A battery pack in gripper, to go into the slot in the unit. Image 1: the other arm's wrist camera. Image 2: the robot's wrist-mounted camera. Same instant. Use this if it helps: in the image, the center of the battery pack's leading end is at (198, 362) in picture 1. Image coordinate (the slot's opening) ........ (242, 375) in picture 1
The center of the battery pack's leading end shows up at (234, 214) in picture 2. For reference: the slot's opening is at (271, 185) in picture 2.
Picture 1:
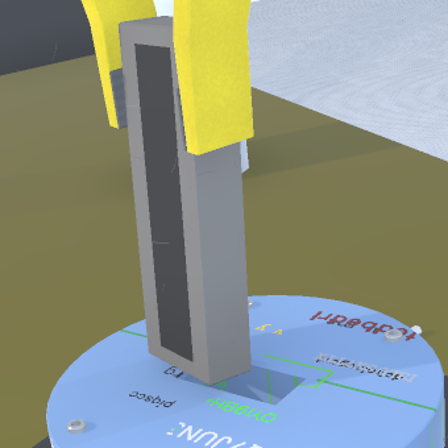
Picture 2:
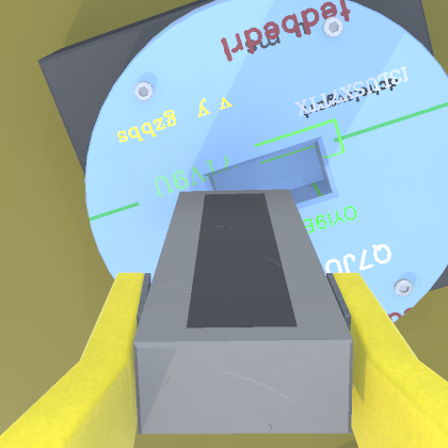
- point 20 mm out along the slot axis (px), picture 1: (234, 313)
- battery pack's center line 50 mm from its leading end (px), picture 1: (186, 194)
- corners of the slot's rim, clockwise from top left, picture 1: (180, 376), (213, 351), (305, 374), (274, 402)
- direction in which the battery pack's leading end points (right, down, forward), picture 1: [0.07, 0.91, 0.40]
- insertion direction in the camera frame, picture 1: [0.13, 0.87, 0.47]
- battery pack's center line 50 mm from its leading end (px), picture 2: (237, 277)
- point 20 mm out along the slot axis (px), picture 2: (279, 209)
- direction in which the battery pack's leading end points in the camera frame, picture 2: [0.04, -0.21, 0.98]
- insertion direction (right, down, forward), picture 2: [0.00, -0.30, 0.95]
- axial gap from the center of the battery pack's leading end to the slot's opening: 3 mm
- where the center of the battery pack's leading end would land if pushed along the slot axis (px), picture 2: (234, 210)
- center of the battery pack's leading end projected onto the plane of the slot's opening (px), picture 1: (200, 372)
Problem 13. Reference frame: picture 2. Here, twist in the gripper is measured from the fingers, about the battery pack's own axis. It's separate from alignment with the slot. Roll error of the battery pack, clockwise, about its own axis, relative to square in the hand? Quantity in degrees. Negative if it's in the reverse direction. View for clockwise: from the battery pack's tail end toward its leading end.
-2
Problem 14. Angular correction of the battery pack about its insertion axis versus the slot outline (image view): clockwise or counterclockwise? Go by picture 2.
counterclockwise
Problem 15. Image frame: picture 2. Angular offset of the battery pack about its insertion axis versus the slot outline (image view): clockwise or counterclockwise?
clockwise
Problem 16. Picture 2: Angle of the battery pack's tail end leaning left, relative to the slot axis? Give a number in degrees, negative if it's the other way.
1
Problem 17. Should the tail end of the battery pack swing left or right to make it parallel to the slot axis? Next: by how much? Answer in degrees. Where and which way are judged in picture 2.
right, 1°
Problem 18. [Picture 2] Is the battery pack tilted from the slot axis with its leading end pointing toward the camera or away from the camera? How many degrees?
away, 6°
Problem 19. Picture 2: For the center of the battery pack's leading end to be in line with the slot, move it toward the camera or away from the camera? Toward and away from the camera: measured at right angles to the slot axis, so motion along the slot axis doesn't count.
toward
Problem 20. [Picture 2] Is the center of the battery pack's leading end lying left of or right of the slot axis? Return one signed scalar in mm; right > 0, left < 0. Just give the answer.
-12
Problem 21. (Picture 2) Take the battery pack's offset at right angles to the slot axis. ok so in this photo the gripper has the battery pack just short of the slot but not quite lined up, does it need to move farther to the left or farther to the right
farther to the right
